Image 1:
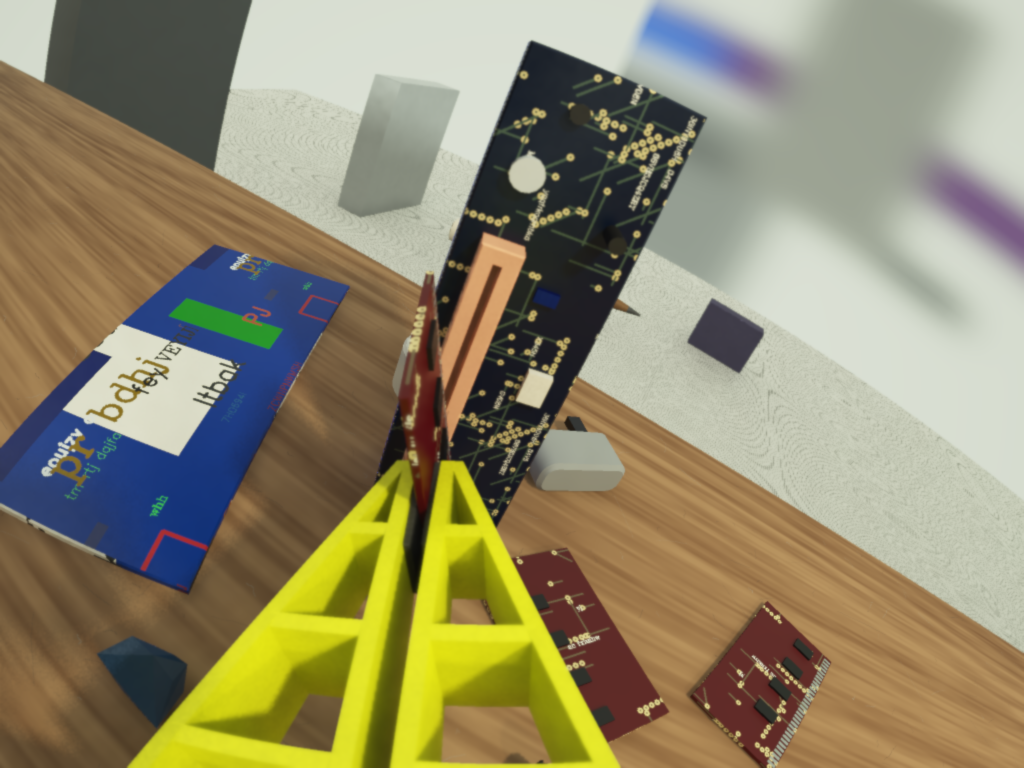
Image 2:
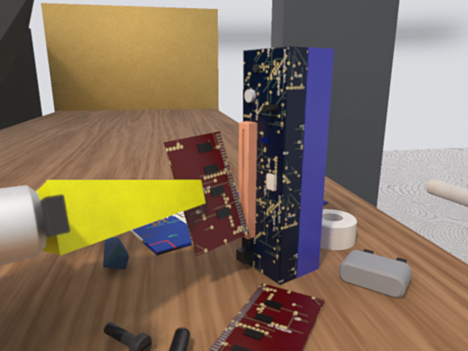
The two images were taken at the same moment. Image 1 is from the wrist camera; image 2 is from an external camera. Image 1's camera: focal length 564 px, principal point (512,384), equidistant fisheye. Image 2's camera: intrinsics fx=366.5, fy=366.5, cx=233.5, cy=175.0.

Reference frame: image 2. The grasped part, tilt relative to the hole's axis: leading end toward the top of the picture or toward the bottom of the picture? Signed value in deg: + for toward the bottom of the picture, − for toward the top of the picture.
-5
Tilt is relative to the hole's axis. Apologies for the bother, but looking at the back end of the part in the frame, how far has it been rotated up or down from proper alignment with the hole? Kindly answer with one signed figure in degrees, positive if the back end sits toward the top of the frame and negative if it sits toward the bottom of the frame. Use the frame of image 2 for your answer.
-5°
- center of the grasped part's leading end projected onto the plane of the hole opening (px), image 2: (241,181)
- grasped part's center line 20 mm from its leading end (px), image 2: (208,190)
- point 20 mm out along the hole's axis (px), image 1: (440,441)
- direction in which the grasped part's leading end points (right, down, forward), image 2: [0.77, -0.23, 0.59]
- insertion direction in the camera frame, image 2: [0.81, -0.15, 0.56]
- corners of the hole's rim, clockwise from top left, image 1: (491,267), (501,270), (418,483), (411,481)
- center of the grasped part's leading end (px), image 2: (234,182)
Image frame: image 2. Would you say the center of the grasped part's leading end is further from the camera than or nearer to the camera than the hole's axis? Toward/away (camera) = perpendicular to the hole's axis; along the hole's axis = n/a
further
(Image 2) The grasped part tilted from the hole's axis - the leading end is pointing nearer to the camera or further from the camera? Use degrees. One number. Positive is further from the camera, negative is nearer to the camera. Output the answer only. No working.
2
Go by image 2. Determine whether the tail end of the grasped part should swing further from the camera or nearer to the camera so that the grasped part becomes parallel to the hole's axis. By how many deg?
further, 2°
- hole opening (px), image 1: (449,389)
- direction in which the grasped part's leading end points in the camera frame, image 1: [-0.02, -0.62, 0.79]
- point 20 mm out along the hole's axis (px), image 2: (217,187)
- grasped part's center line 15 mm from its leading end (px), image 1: (437,445)
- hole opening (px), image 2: (242,182)
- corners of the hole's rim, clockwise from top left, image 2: (242,130), (244,130), (243,230), (241,229)
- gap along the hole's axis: 6 mm
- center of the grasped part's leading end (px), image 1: (442,401)
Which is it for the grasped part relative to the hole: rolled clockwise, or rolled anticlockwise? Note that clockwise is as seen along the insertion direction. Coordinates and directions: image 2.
anticlockwise
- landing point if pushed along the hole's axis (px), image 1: (444,386)
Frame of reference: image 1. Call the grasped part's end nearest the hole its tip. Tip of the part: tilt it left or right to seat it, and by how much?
Right by 3°
